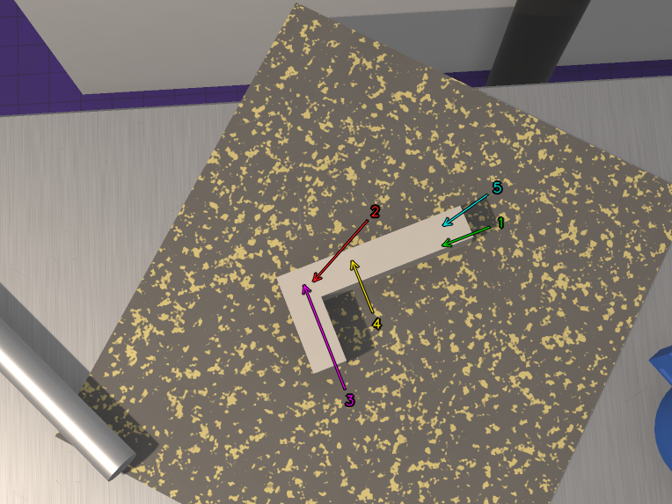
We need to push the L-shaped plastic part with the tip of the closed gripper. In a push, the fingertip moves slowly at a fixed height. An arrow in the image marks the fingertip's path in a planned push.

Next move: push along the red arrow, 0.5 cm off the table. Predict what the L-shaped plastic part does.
It slides, and turns counterclockwise by about 10° (seen from above).
